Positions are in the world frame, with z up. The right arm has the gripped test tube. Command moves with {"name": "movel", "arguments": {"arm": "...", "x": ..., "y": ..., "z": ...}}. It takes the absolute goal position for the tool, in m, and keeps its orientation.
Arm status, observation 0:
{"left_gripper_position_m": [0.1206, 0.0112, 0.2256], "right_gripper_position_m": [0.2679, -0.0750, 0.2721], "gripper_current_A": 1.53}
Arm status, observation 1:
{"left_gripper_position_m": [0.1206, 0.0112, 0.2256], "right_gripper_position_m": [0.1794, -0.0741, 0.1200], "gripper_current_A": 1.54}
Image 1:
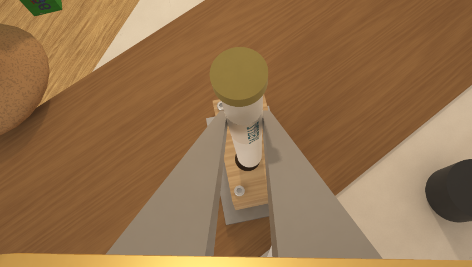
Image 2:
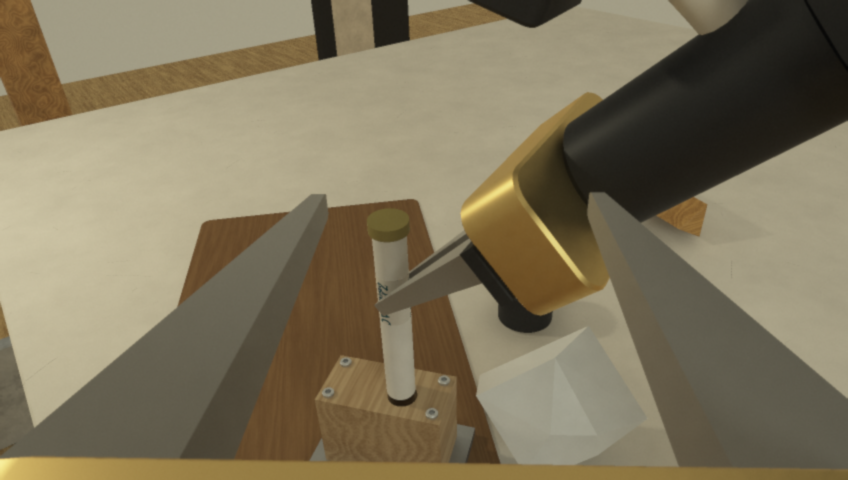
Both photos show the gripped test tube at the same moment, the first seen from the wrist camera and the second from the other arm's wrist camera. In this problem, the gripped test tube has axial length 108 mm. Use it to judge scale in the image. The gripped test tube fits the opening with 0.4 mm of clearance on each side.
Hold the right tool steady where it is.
{"name": "movel", "arguments": {"arm": "right", "x": 0.1794, "y": -0.0741, "z": 0.1200}}
